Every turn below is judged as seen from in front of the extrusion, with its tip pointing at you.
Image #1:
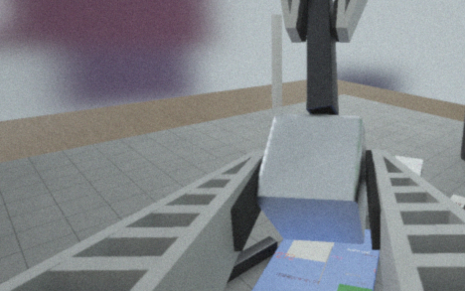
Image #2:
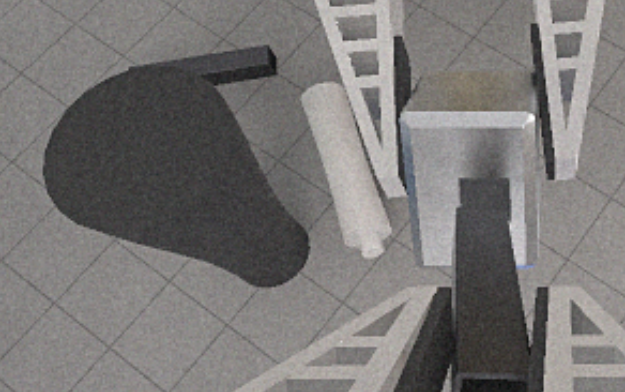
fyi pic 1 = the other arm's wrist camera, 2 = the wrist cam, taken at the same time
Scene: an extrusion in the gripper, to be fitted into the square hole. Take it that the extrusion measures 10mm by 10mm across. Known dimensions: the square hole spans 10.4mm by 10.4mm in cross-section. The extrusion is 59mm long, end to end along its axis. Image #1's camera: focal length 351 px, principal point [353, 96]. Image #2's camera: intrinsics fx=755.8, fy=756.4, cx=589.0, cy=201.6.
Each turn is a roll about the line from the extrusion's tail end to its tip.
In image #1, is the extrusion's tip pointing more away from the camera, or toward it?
Toward
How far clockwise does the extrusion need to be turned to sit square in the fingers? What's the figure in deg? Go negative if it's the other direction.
8
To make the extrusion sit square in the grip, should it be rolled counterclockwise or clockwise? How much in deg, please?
Clockwise, 8 deg
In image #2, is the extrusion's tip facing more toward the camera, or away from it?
Away
